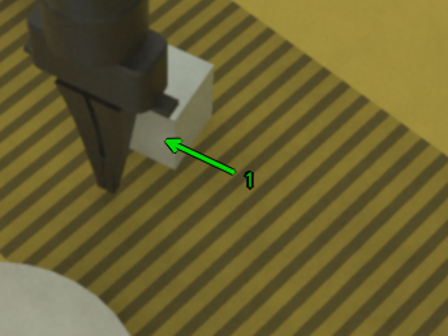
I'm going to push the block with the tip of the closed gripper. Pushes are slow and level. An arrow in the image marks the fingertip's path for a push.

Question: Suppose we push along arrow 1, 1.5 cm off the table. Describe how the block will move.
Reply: It slides, and turns clockwise by about 30° (seen from above).
